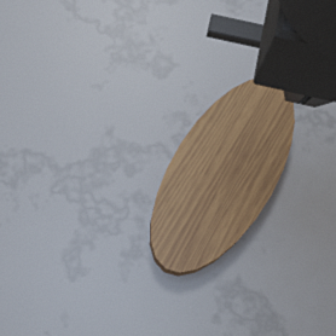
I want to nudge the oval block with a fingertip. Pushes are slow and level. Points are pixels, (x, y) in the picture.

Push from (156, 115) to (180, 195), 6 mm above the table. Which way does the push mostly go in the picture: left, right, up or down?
down

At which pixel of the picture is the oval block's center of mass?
(223, 172)

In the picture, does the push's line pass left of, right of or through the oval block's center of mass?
Left of it

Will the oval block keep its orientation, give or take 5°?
No
